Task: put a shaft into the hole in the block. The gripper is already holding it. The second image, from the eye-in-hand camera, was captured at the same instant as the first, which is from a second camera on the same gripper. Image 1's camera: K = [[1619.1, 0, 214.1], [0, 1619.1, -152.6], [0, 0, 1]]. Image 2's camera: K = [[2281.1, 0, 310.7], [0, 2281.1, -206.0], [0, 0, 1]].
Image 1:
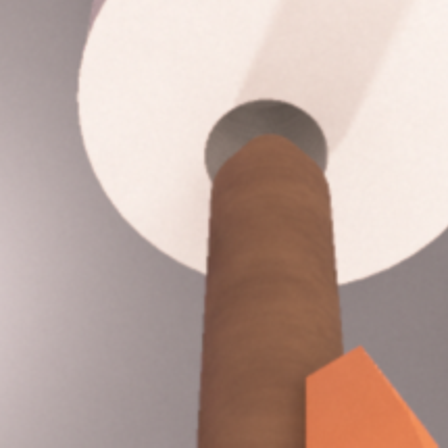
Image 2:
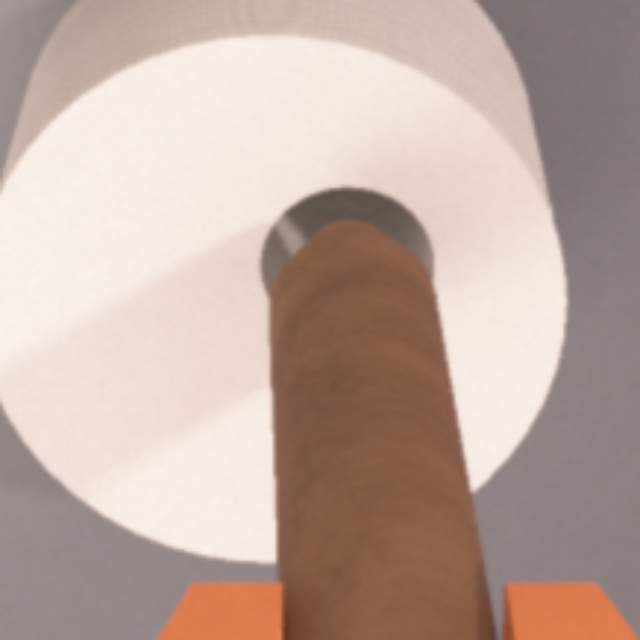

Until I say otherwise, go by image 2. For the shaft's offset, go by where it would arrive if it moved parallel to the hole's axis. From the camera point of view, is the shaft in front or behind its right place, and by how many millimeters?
In front, 1 mm
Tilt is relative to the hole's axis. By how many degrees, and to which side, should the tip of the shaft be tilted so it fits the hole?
2° to the right
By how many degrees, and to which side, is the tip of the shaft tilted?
2° to the left
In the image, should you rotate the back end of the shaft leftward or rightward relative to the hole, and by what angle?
Leftward, 2°
